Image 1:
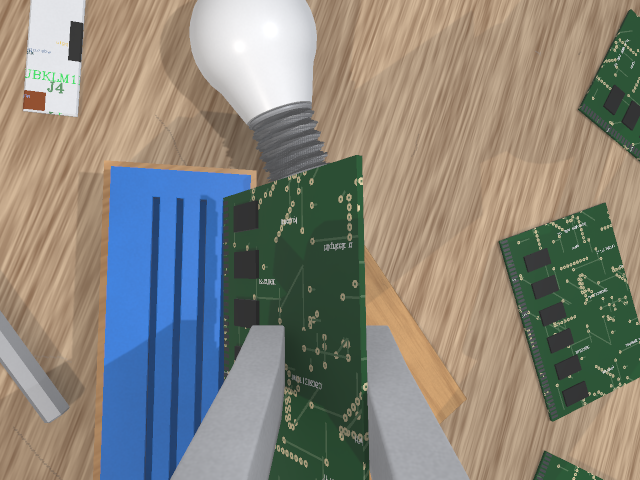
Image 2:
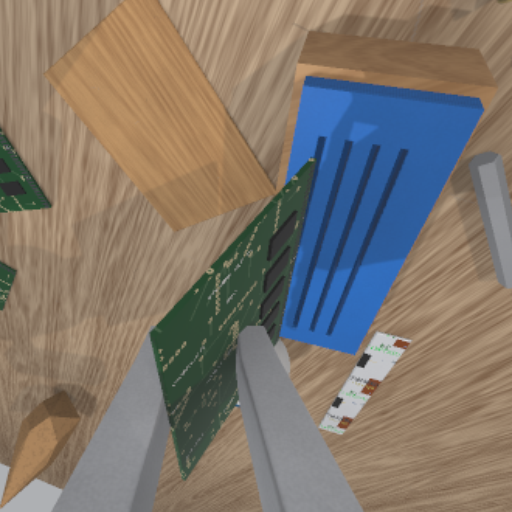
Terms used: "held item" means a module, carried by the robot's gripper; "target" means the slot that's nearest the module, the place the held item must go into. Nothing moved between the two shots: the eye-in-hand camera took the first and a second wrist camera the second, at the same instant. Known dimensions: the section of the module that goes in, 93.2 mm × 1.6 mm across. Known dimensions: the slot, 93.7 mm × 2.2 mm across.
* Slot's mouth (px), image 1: [223, 338]
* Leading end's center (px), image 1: [225, 343]
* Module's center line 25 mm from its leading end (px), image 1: [263, 353]
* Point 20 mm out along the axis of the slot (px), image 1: [229, 349]
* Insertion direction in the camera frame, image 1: [-0.28, 0.04, 0.96]
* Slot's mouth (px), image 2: [295, 251]
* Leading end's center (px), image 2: [291, 269]
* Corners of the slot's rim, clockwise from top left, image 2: [317, 142], [325, 143], [280, 322], [275, 320]
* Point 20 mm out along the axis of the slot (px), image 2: [287, 291]
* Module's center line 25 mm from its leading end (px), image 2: [255, 318]
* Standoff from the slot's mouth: 0.98 cm
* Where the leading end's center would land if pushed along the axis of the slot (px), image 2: [295, 251]
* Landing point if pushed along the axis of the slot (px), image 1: [223, 338]
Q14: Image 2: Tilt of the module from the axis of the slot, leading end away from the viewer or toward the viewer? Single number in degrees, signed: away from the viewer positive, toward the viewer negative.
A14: -1.6
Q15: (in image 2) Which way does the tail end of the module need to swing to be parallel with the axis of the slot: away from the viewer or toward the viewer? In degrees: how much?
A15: 1.6° toward
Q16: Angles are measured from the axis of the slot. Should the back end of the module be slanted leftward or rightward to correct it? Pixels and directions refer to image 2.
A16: It should be slanted rightward.
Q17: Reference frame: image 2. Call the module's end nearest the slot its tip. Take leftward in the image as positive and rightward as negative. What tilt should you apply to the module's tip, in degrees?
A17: 18.8°
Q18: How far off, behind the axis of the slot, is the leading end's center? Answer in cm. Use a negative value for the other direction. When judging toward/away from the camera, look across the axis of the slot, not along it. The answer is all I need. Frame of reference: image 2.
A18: 0.00
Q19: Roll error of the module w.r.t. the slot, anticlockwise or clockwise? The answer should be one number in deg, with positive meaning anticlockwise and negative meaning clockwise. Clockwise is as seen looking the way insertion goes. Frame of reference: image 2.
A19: 1.1
